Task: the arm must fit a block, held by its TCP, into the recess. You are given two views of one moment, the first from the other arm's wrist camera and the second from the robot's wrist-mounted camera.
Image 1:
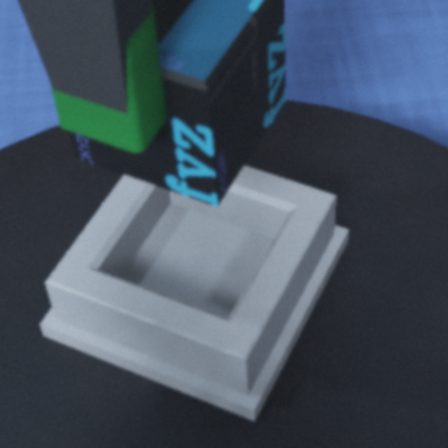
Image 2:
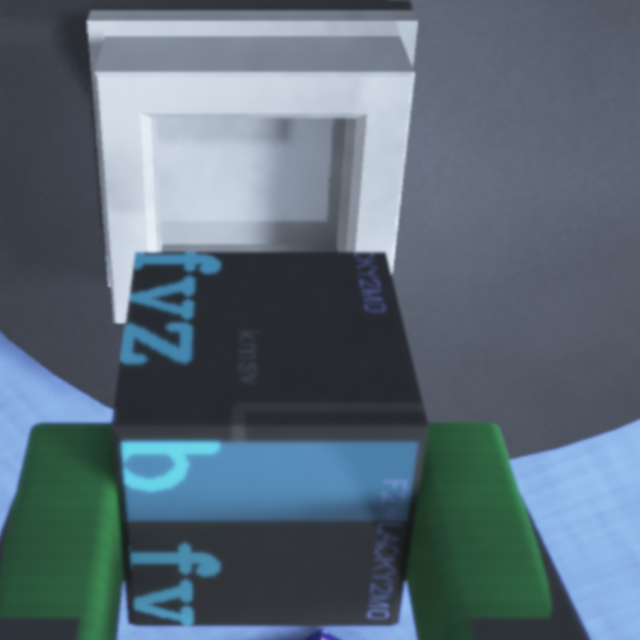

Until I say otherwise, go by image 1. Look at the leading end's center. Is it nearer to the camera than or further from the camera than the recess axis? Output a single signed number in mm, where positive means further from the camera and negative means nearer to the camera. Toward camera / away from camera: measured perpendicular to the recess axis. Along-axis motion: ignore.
0.0
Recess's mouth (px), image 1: x=195, y=236
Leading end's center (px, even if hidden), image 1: x=183, y=132
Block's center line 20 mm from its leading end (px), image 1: x=172, y=33
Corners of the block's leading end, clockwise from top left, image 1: x=154, y=67, x=279, y=106, x=215, y=205, x=83, y=159
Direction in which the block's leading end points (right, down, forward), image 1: [0.02, 0.67, 0.74]
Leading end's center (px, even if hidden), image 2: x=258, y=342
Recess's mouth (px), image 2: x=252, y=209
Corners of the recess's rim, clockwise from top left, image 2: x=150, y=121, x=357, y=121, x=344, y=288, x=157, y=288
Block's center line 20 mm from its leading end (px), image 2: x=264, y=494
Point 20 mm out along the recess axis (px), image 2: x=256, y=308
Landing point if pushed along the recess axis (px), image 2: x=252, y=209
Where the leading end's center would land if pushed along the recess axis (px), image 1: x=195, y=236
